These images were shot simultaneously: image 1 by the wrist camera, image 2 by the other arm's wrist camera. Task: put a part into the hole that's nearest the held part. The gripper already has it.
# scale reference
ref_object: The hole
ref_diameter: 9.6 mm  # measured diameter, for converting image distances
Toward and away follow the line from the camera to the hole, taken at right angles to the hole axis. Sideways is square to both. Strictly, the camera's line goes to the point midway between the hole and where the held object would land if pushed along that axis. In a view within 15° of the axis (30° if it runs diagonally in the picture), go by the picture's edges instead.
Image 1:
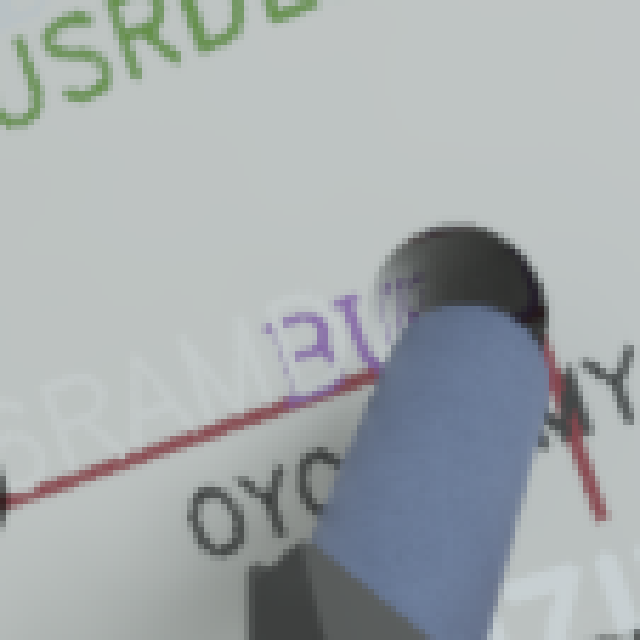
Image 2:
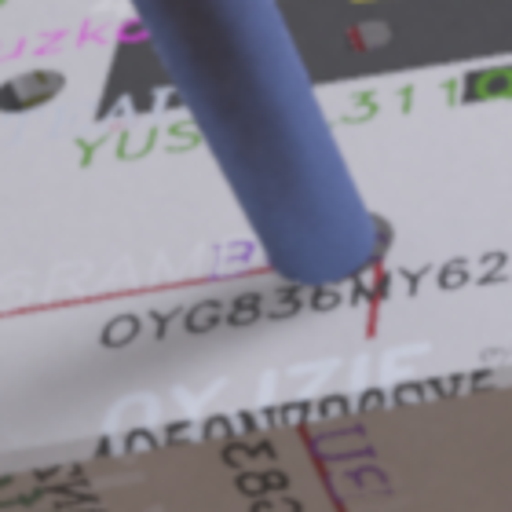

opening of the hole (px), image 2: (335, 247)
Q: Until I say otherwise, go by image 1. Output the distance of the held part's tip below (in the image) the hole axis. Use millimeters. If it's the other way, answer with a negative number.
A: +3.2
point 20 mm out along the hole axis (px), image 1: (339, 358)
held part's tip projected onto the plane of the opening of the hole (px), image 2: (334, 272)
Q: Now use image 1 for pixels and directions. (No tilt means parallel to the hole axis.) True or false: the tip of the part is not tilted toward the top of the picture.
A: False
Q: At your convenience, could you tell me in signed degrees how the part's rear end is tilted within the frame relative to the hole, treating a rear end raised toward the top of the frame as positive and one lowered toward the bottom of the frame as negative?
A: -15°
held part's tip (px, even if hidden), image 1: (466, 382)
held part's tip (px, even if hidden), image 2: (322, 245)
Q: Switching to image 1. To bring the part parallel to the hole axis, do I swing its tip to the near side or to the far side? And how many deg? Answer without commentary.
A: 3 degrees to the near side
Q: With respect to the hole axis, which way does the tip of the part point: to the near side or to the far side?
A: far side
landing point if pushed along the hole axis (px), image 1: (481, 375)
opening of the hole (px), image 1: (457, 317)
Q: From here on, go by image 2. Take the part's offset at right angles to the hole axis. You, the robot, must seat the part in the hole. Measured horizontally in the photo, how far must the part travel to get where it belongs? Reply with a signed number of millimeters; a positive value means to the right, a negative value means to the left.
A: +0.8 mm
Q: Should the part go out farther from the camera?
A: Yes
